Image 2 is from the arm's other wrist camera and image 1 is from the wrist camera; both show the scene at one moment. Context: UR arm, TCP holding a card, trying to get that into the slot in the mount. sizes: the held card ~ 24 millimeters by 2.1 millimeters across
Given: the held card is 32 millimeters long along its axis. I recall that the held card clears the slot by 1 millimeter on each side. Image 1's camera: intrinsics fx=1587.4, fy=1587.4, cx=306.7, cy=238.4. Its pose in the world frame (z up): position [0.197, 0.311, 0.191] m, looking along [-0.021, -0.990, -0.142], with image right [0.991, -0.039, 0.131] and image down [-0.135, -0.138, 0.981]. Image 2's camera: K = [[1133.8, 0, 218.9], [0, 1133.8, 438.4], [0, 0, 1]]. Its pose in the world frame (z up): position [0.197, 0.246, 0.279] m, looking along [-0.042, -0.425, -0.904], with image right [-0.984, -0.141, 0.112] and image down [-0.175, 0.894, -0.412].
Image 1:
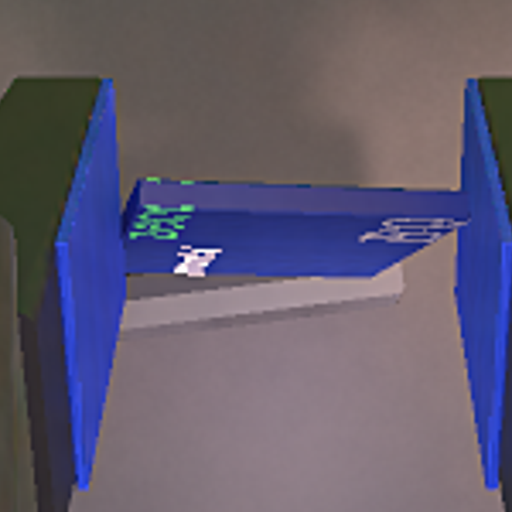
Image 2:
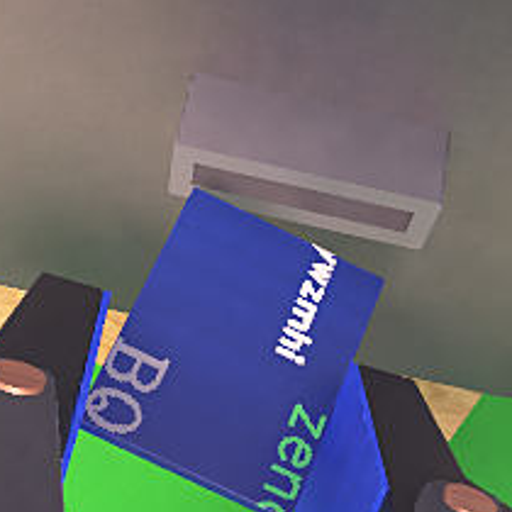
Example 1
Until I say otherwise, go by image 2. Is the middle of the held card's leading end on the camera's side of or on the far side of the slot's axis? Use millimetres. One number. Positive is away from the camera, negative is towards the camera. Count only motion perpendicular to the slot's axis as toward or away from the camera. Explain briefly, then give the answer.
Leading end at [288, 237], slot at [301, 198]
Gap along the axis ≈ 6.3 mm
Pushed straight in, it lands at [296, 193]
Its miss has a component of 4.4 px towards the camera
Scale that way ≈ 5.4 px/mm
Offset = 4.4 / 5.4 = 0.8 mm
=> -0.8

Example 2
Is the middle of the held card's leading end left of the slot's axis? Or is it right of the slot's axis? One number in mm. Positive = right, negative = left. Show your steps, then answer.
Leading end at [288, 237], slot at [301, 198]
Gap along the axis ≈ 6.3 mm
Pushed straight in, it lands at [296, 193]
Its miss has a component of 5.8 px left
Scale that way ≈ 8.59 px/mm
Offset = 5.8 / 8.59 = 0.7 mm
=> -0.7

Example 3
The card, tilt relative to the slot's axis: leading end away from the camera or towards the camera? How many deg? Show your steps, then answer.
If it were straight, the card would be seen about 54° from end-on
It's seen about 54° from end-on
Its rear end leans 54 - 54 = 0°
=> 0°

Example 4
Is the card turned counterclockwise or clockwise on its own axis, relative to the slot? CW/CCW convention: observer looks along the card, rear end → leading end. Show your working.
Across its leading end, its midline runs from [192, 190] to [382, 283]
Matched to the slot, that would run from [190, 198] to [386, 276]
So it's rolled about 8° clockwise
=> clockwise

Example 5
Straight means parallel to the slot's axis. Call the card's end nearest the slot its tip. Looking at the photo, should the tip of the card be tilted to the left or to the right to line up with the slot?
To the left.

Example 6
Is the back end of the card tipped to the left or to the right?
left

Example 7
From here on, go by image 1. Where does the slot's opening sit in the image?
[233, 265]

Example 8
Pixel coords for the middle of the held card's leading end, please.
[239, 263]

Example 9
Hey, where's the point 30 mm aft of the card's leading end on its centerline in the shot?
[303, 204]

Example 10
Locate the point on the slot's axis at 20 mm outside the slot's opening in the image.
[223, 234]

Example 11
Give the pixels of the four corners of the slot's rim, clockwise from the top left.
[93, 261], [367, 226], [373, 269], [98, 304]

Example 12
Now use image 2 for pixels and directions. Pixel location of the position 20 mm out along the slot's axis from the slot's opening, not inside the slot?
[273, 344]

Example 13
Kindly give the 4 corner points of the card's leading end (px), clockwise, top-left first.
[194, 185], [385, 278], [378, 287], [190, 195]

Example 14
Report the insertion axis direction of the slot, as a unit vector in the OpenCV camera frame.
[0.19, -0.89, 0.43]

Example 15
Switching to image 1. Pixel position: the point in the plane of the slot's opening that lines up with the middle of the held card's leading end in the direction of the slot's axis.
[242, 272]
